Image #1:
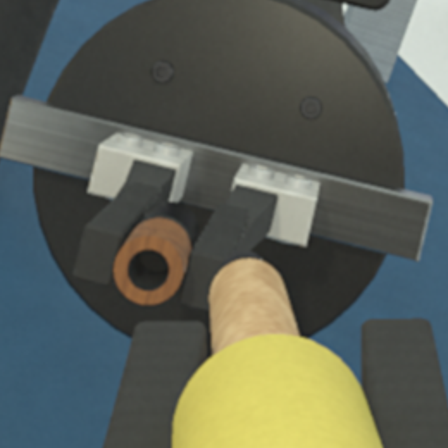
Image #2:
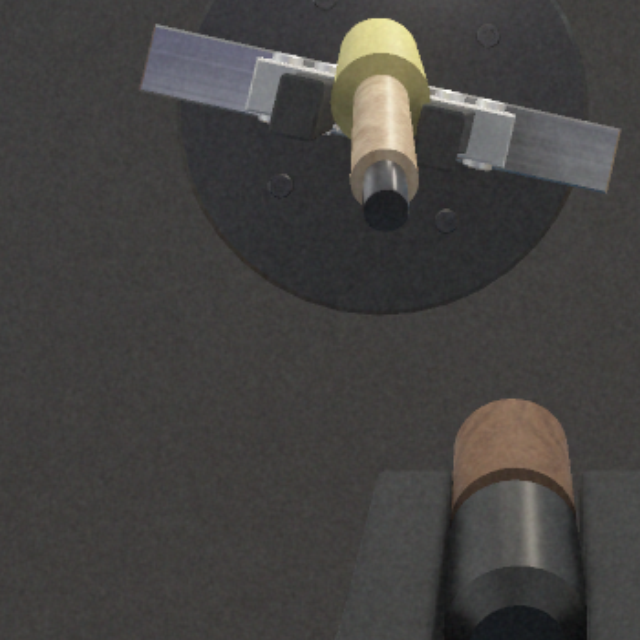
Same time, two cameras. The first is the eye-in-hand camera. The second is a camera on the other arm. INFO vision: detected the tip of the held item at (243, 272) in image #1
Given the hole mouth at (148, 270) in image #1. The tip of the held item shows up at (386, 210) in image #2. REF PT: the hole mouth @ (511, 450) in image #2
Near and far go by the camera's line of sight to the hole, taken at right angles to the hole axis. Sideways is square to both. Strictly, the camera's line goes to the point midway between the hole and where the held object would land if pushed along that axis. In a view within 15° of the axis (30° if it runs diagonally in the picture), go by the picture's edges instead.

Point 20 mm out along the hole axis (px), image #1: (123, 316)
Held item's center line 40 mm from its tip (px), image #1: (268, 412)
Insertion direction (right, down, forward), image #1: [-0.01, 0.00, 1.00]
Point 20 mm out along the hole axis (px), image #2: (507, 346)
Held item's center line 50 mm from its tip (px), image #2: (380, 90)
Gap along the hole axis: 30 mm
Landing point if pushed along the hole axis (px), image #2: (353, 328)
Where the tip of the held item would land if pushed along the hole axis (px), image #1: (256, 212)
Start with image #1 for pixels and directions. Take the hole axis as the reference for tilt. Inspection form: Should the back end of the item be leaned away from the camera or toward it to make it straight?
The back end should be leaned 3° away from the camera.
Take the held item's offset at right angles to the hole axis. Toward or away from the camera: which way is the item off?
Toward the camera
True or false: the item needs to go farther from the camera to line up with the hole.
True
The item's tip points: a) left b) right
a
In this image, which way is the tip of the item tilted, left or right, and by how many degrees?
Left, 6 degrees
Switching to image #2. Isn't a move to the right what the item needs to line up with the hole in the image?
Yes
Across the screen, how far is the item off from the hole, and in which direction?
14 mm to the left
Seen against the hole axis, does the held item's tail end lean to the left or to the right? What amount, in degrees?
Left, 6°
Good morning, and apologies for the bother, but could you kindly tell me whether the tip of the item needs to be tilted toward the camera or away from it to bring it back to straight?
Toward
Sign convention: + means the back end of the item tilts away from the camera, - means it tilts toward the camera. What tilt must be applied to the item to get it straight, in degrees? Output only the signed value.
+2
